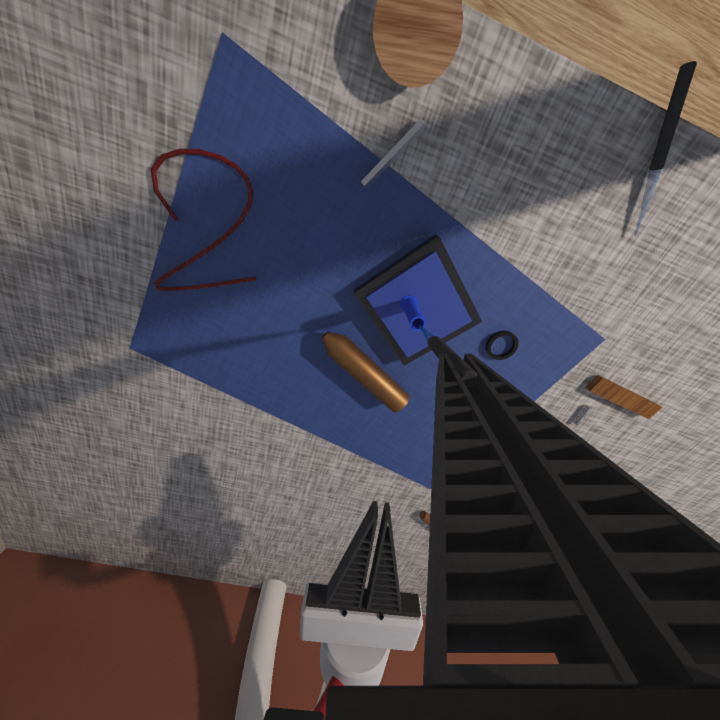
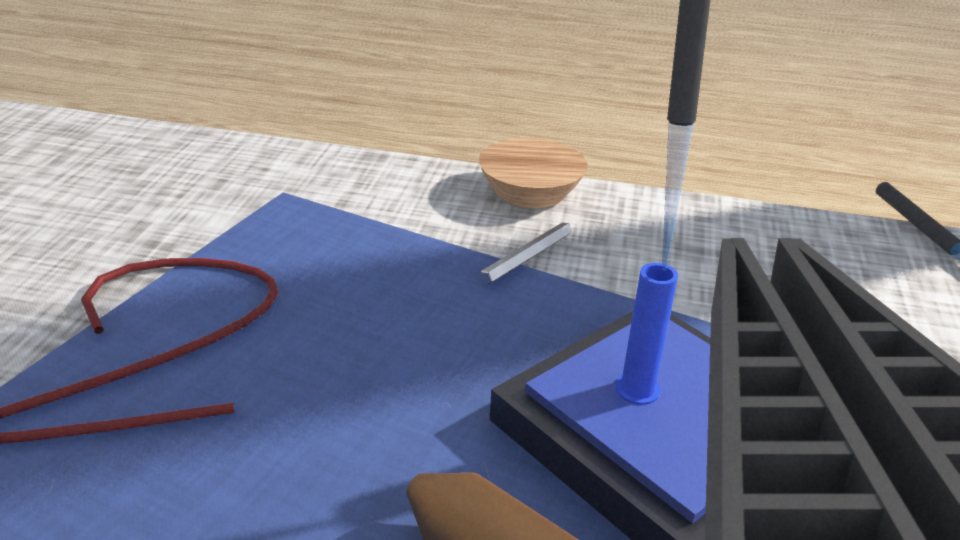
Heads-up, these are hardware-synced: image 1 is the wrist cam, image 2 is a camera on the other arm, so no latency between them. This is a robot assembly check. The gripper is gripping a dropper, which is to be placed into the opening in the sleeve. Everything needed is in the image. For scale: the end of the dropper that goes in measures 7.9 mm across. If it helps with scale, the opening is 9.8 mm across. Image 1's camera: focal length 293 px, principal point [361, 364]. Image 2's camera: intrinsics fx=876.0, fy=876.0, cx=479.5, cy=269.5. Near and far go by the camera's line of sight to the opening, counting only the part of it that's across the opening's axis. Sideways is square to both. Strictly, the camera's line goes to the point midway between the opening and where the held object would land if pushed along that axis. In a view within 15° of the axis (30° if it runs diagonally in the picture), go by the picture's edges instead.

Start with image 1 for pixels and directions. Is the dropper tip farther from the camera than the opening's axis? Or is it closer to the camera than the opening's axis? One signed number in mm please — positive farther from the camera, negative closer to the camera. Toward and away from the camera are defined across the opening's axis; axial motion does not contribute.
+1.6

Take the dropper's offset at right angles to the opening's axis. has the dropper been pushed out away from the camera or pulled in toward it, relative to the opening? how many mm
pushed out away from the camera, 1.6 mm
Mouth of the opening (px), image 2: [659, 273]
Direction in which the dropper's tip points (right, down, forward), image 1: [0.00, -0.33, 0.95]
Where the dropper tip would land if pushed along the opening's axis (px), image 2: [663, 275]
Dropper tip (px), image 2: [664, 269]
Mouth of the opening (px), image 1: [418, 323]
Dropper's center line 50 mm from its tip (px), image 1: [433, 341]
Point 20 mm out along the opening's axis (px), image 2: [668, 223]
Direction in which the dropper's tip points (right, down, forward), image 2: [-0.02, 0.91, 0.41]
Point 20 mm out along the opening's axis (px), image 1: [422, 333]
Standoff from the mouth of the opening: 2.2 mm

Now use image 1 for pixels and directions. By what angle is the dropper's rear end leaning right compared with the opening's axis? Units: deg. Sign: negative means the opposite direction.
+5

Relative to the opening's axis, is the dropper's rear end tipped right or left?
Right

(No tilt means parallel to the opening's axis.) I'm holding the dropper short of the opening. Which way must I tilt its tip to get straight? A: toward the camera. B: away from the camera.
A

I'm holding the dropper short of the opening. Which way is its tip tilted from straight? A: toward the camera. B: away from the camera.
B
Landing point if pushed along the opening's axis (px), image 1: [419, 325]
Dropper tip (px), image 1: [419, 326]
